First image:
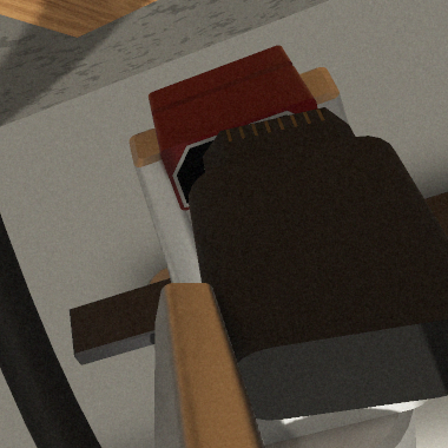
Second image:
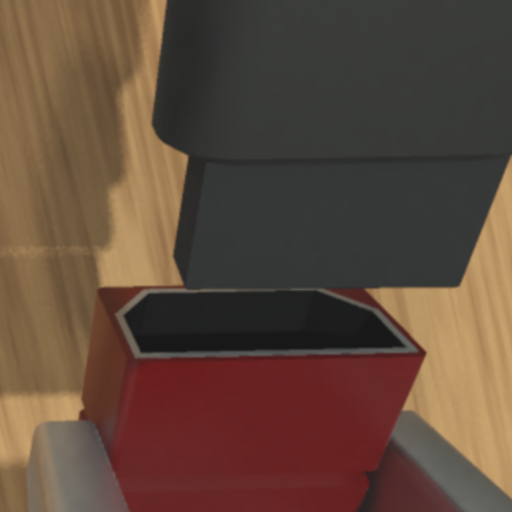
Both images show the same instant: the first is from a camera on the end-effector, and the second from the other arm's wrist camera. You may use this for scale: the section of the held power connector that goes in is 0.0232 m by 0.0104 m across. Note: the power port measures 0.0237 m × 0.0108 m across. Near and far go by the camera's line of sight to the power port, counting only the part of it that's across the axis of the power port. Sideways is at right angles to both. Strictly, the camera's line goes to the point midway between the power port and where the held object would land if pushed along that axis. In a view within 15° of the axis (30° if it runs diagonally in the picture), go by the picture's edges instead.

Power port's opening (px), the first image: [244, 157]
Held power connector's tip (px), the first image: [274, 145]
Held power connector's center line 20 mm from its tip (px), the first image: [301, 220]
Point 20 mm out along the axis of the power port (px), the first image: [272, 227]
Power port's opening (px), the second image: [252, 319]
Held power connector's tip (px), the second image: [302, 262]
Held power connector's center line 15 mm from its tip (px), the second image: [345, 97]
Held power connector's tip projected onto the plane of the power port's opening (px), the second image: [290, 302]
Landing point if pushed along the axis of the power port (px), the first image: [268, 133]
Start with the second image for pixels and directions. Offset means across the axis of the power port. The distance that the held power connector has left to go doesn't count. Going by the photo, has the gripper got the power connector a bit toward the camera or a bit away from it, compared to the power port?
A bit away from the camera, 5.0 mm.
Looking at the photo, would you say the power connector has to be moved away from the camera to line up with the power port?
No
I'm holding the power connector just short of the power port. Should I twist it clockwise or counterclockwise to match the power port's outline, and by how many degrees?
Counterclockwise, 6 degrees.
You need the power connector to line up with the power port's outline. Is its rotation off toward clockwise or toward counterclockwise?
It's off toward clockwise.
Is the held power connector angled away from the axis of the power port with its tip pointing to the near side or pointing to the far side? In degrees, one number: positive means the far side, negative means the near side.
2
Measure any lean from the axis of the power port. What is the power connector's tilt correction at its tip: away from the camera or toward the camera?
The tip needs 2° toward the camera.
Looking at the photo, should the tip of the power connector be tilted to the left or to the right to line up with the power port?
To the left.
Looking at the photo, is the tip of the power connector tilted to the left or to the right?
To the right.
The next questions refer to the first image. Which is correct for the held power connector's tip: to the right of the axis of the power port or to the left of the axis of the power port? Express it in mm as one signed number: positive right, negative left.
5.1
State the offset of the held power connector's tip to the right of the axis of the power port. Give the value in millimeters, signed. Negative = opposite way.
5.1
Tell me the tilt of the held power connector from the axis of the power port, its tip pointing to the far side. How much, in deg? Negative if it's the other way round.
0
